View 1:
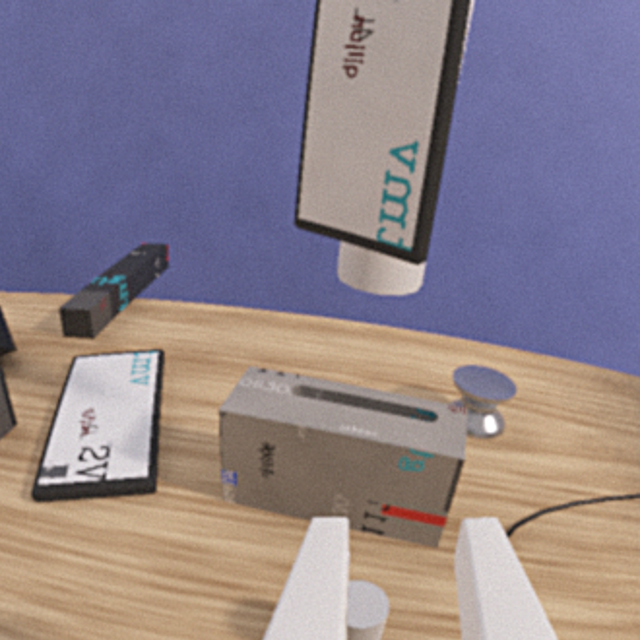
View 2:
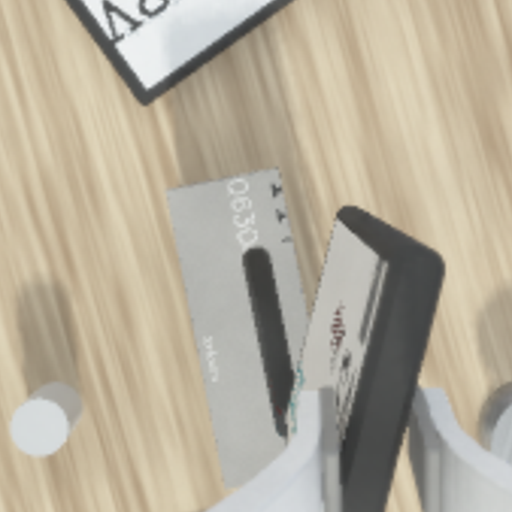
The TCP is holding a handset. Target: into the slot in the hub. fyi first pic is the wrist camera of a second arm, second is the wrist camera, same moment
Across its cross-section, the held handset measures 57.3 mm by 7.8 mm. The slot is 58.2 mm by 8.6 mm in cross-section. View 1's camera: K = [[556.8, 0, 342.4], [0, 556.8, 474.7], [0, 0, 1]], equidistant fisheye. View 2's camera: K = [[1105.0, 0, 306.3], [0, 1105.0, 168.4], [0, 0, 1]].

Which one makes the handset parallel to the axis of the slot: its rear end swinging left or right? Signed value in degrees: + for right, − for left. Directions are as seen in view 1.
-1
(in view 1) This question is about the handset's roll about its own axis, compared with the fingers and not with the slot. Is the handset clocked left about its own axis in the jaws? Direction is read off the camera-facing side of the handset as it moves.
yes
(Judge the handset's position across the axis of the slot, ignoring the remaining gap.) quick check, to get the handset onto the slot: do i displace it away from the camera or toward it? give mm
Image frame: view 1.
toward the camera, 17.6 mm
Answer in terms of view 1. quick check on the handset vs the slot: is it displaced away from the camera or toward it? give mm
away from the camera, 17.6 mm
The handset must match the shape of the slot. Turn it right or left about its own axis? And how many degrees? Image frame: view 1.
right, 25°
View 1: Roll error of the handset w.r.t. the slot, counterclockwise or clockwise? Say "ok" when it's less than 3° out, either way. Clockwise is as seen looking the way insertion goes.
clockwise
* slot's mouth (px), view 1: (364, 402)
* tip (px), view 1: (356, 243)
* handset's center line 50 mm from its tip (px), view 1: (373, 110)
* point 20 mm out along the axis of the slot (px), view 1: (370, 357)
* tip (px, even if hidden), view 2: (325, 317)
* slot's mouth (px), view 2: (273, 342)
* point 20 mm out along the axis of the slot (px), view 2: (272, 354)
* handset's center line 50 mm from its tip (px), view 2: (339, 354)
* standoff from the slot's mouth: 57.5 mm
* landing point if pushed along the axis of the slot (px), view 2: (317, 290)
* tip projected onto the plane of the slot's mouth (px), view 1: (340, 376)
